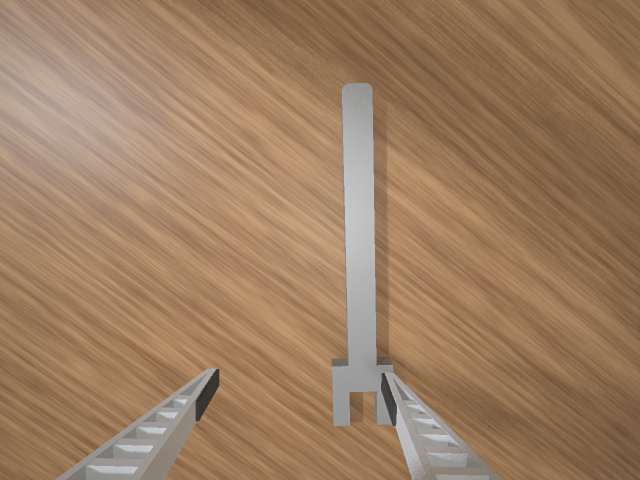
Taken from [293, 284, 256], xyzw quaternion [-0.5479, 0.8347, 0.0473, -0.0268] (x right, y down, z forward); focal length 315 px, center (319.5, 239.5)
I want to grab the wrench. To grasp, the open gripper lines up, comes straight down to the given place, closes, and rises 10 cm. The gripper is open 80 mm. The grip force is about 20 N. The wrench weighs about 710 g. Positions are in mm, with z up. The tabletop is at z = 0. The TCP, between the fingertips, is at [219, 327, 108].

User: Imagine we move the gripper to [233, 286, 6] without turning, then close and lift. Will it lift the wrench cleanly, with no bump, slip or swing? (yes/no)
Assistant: yes
